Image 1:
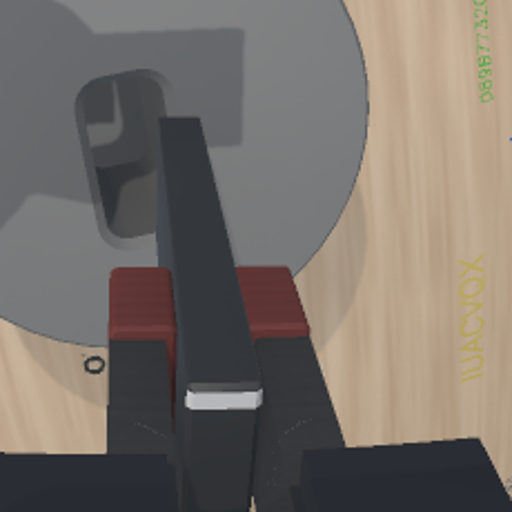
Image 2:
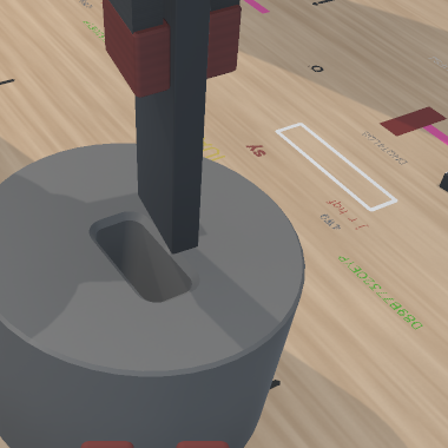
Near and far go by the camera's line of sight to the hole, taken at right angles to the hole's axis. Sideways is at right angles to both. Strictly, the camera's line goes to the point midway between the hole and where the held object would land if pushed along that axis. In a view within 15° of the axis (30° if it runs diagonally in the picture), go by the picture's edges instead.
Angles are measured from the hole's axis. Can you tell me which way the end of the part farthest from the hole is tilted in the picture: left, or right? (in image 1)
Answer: Left
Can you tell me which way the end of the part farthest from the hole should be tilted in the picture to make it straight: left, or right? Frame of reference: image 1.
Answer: Right
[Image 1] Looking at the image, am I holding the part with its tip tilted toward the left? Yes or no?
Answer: No
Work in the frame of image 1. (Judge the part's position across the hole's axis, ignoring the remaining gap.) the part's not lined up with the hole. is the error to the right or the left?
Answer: to the right
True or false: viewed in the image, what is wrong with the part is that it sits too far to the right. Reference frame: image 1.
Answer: True
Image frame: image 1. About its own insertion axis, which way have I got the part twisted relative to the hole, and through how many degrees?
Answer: Clockwise, through 10 degrees.
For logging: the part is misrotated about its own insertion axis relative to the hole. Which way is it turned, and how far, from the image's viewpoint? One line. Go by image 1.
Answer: clockwise 10 degrees
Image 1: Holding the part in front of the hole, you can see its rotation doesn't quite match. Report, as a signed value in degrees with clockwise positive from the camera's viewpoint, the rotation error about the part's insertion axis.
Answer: +10 degrees
